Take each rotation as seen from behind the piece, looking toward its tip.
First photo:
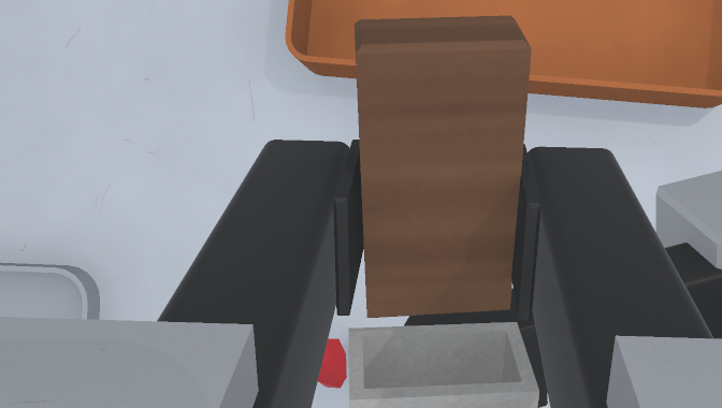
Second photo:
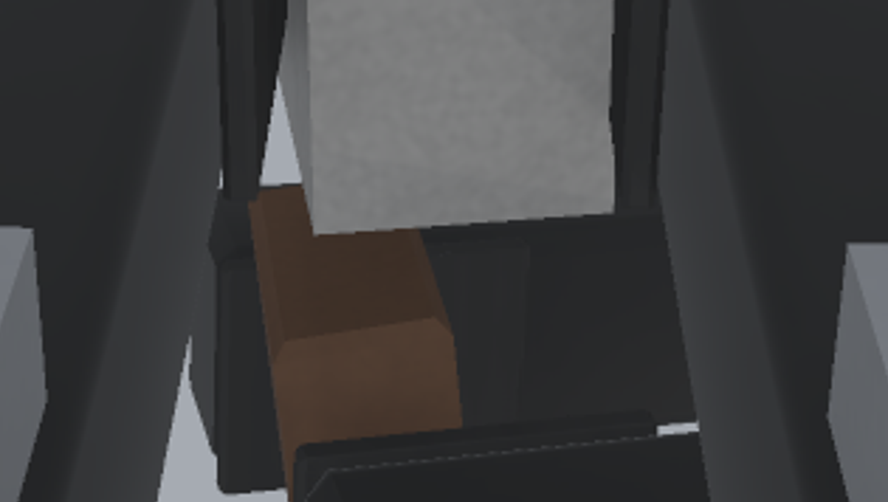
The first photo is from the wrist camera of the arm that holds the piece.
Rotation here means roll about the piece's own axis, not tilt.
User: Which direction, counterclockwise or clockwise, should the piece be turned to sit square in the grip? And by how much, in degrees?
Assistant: clockwise, 7°
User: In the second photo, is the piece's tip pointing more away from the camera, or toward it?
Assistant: toward
